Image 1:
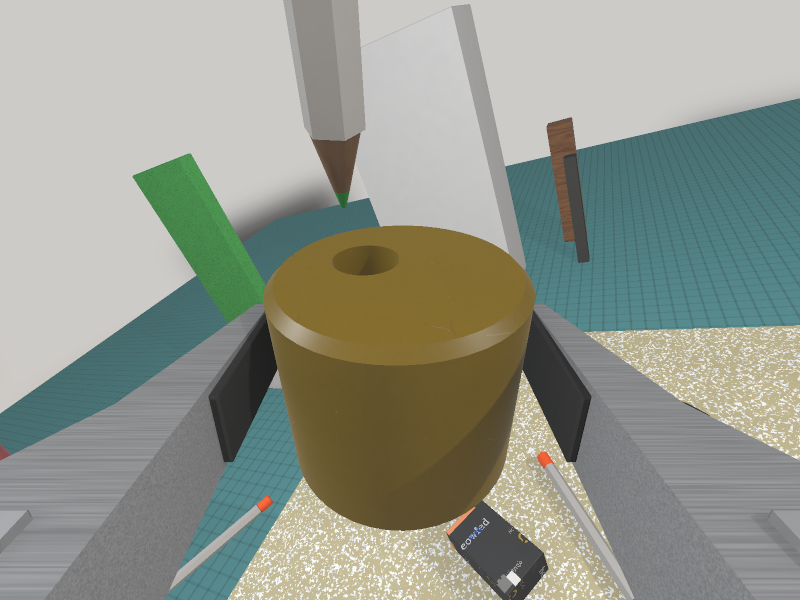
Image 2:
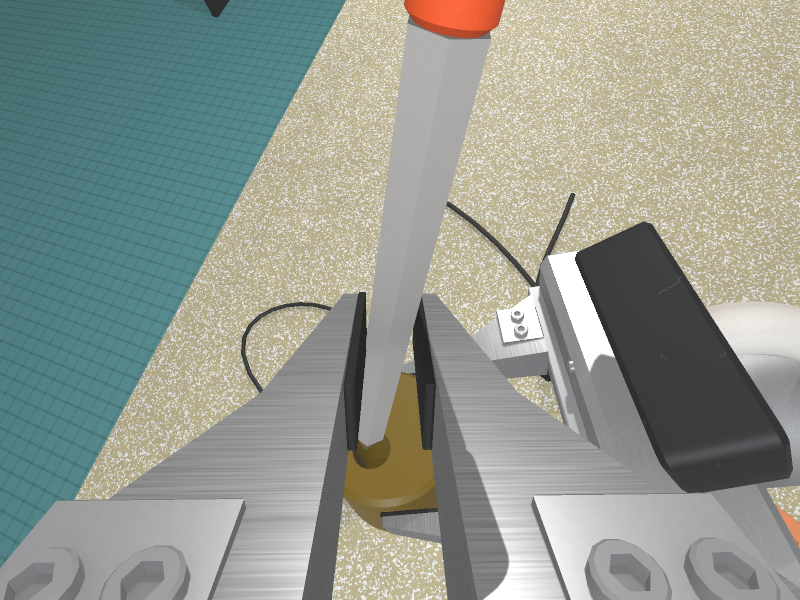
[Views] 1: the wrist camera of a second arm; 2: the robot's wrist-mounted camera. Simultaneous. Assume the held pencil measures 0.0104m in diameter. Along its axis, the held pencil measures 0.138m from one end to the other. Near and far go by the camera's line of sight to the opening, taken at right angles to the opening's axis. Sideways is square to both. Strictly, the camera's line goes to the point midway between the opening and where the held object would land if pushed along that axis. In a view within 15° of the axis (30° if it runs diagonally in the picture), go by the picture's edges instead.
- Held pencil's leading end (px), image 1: (343, 206)
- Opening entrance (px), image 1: (365, 259)
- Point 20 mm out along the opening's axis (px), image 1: (359, 159)
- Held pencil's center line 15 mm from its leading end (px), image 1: (334, 128)
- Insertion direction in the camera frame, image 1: [0.01, 0.85, 0.52]
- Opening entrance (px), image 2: (371, 449)
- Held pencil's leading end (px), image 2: (365, 448)
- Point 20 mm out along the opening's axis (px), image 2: (361, 427)
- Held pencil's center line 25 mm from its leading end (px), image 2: (372, 416)
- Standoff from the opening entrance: 11.3 mm
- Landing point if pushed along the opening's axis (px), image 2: (371, 459)
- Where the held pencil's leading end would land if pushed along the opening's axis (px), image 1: (348, 259)

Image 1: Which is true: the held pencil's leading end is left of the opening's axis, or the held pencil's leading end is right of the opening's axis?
Left

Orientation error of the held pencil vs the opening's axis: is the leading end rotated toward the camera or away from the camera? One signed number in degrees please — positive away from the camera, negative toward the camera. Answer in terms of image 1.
14

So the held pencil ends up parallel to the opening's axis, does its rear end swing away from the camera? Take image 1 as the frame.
Yes

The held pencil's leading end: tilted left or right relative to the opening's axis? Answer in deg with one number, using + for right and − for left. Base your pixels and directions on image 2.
-13

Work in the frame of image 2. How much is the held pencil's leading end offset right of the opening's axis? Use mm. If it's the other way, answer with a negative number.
-1.6
